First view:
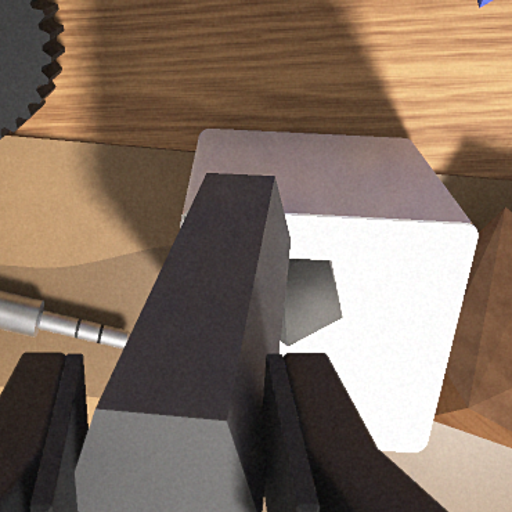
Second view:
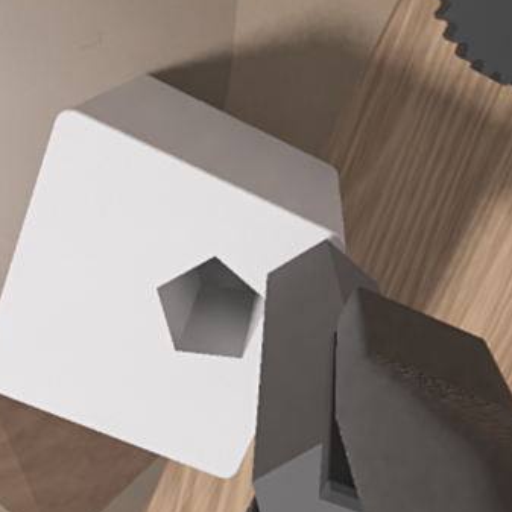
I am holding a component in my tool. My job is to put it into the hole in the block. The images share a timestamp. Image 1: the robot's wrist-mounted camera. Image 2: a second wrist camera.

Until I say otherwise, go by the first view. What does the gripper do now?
Swing the component's rear end 5° right, pivoting on its leading end. Move the component 11 mm right and 20 mm away from the camera. Then guide it straight in.
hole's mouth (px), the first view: [293, 299]
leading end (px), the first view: [238, 219]
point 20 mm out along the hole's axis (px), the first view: [299, 342]
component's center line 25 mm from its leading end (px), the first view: [225, 265]
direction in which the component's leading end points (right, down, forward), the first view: [0.16, -0.50, 0.85]
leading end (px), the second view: [320, 296]
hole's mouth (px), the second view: [211, 311]
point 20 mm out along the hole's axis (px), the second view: [198, 349]
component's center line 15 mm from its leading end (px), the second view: [324, 317]
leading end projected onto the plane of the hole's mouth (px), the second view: [320, 291]
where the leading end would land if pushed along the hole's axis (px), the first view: [238, 215]
